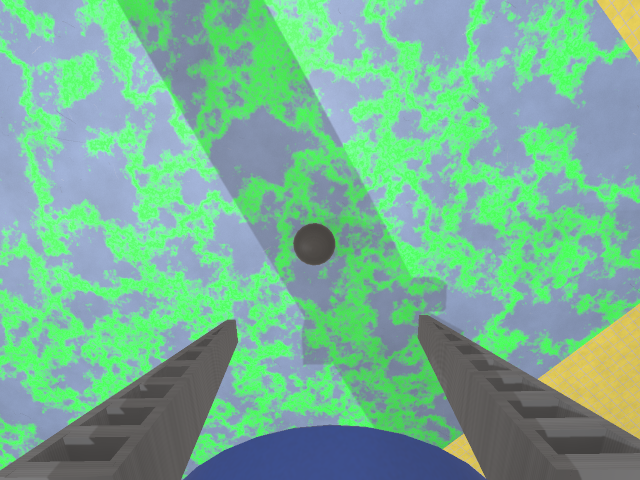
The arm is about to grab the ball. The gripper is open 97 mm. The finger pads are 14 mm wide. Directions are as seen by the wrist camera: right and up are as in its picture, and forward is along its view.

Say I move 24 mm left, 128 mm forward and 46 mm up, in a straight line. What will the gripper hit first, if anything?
Nothing

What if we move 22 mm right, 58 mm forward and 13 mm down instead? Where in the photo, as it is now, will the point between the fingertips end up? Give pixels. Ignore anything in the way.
(354, 320)

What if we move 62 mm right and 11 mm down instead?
(443, 349)
